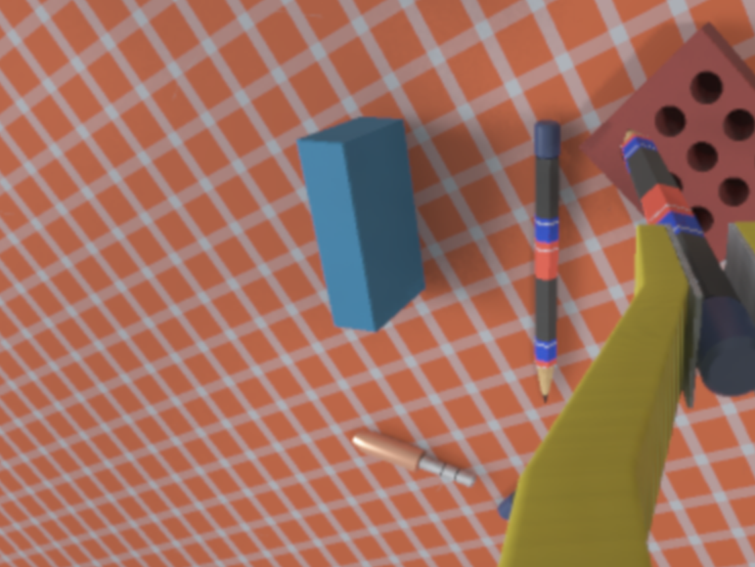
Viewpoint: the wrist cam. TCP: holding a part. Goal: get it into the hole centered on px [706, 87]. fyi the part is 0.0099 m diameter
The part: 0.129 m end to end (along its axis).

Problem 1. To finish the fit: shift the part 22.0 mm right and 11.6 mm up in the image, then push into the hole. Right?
Not yet. Swing the part's rear end 19 degrees left, pivoting on its leading end. Then make that move, and guide it straight in.
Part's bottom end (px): (629, 130)
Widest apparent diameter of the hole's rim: 34 px
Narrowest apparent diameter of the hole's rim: 33 px
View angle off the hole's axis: 11 degrees
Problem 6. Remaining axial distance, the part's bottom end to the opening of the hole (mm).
Unclear from nearly end-on: roughly 0 to 19 mm. A side view would settle it.
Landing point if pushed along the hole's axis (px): (637, 121)
